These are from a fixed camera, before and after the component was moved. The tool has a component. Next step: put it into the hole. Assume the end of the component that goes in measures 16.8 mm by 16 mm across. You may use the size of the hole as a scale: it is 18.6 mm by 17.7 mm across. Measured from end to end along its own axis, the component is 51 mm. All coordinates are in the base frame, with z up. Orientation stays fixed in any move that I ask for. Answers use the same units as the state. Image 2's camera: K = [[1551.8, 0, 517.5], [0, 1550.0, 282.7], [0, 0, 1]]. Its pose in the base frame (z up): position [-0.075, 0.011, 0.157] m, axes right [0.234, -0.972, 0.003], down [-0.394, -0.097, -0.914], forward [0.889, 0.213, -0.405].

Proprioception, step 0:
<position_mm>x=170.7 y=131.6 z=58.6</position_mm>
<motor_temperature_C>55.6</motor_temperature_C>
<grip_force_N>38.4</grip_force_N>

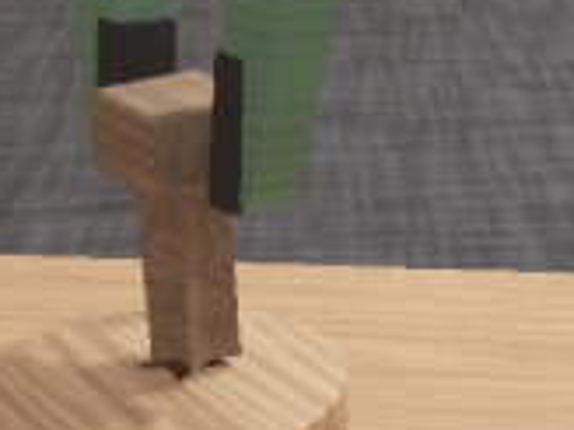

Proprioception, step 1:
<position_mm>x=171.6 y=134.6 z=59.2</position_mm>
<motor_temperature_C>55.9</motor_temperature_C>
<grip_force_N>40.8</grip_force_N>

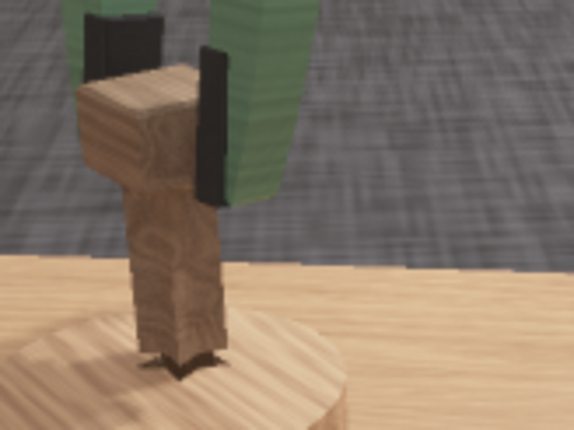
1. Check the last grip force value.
40.8 N
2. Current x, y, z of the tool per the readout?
x=171.6 y=134.6 z=59.2
